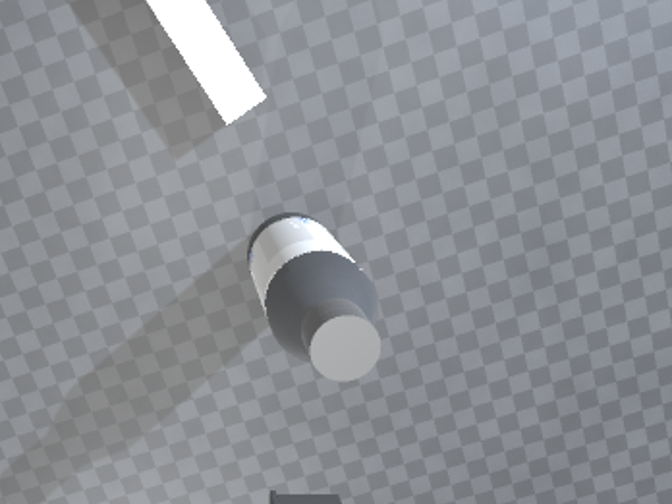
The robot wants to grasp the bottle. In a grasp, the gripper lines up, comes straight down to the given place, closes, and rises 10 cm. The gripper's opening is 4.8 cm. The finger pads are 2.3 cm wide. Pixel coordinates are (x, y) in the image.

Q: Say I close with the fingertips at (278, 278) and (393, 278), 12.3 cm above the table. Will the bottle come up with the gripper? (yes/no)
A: no
